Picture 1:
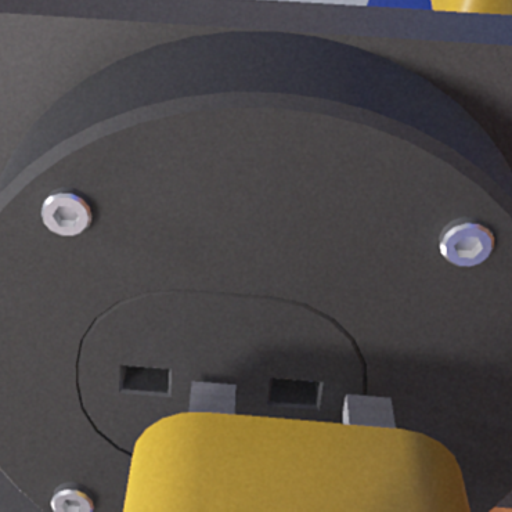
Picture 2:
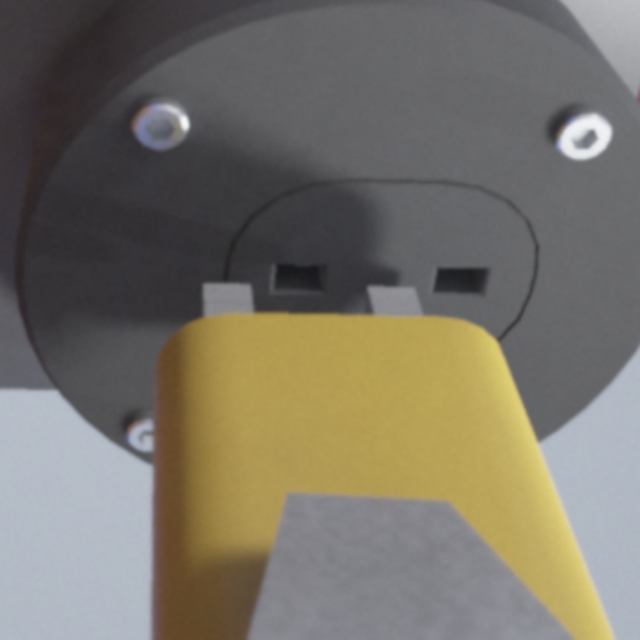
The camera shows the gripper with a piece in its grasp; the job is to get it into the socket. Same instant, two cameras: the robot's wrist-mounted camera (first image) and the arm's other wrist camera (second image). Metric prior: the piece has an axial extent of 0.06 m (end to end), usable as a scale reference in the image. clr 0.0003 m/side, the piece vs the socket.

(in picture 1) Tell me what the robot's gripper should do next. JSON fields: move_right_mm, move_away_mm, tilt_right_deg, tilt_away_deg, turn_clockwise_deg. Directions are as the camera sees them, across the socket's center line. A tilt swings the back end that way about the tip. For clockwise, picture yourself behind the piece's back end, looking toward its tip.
{"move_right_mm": -10.1, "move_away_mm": 0.3, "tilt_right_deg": 0, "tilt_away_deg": -1, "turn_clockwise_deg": 0}
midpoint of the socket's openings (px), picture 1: [219, 387]
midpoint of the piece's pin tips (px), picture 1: [289, 397]
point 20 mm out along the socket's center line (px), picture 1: [212, 494]
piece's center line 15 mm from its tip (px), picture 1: [291, 479]
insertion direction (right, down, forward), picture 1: [0.08, -0.46, 0.89]
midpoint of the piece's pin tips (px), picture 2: [307, 294]
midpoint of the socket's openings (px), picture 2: [379, 281]
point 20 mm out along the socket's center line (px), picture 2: [411, 398]
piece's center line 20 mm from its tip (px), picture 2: [328, 413]
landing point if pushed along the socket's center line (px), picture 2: [305, 284]
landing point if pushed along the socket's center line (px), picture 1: [289, 388]
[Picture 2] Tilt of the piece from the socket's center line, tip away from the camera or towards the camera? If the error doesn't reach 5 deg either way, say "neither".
neither
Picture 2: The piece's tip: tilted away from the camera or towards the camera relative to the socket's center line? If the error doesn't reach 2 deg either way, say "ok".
ok
